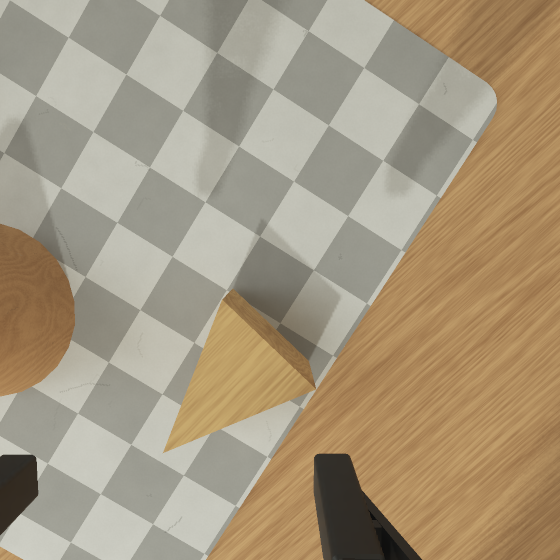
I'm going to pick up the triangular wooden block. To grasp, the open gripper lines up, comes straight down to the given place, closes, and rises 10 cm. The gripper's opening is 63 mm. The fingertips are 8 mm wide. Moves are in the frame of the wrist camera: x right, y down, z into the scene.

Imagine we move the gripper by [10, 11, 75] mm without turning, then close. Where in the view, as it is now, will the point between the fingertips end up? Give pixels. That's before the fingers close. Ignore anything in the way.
[245, 415]

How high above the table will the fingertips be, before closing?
18 mm

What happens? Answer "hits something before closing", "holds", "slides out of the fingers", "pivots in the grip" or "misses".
holds

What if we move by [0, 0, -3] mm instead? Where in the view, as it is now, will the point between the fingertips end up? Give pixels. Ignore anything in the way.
[172, 481]

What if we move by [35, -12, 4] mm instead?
[326, 417]

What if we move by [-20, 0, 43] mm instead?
[147, 414]

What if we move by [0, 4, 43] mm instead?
[208, 426]

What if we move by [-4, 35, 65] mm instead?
[206, 486]

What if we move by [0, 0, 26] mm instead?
[198, 433]

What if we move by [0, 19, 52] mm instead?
[212, 459]
